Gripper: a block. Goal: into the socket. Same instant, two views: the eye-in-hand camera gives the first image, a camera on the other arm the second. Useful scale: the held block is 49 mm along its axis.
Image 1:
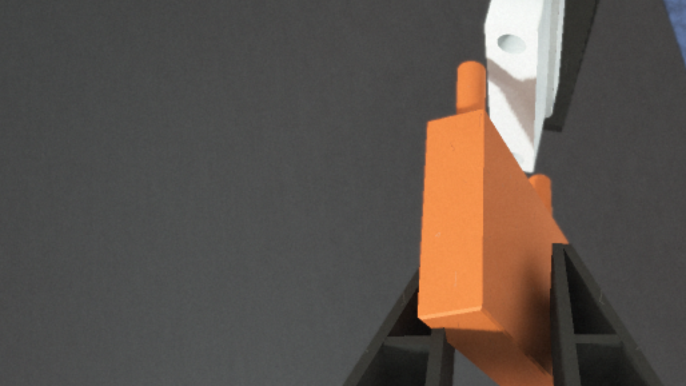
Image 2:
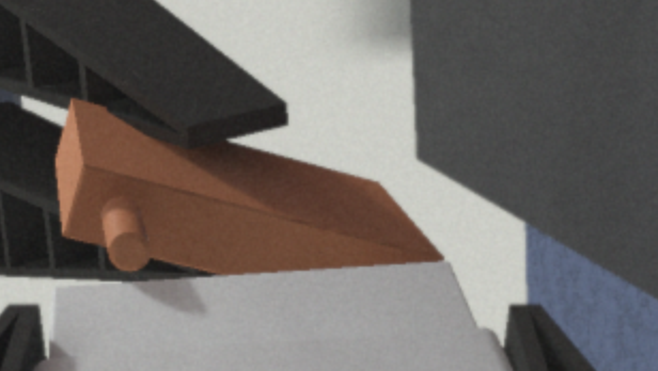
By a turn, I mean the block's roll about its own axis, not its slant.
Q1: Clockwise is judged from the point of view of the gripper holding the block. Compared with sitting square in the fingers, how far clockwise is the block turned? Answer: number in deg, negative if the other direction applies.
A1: -21
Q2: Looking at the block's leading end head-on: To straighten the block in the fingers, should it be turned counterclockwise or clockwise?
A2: Counterclockwise
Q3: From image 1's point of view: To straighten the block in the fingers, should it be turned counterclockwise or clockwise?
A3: Clockwise
